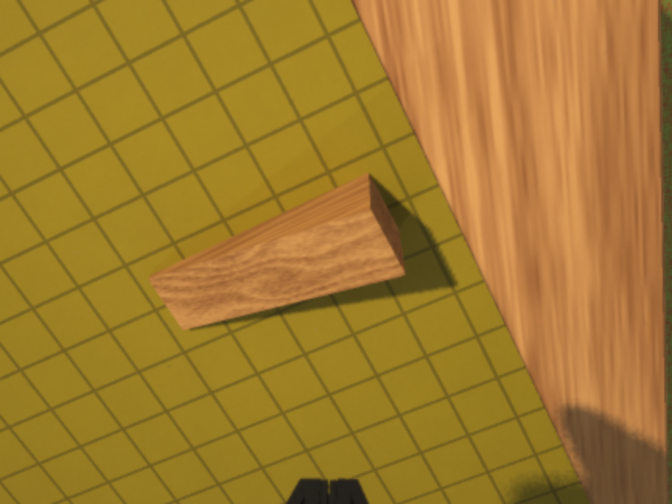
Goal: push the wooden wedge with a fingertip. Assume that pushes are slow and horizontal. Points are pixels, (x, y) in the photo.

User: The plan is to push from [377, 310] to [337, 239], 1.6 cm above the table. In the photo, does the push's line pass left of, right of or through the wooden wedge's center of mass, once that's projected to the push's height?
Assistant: Right of it

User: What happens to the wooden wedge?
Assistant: It slides, and turns counterclockwise by about 20° (seen from above).
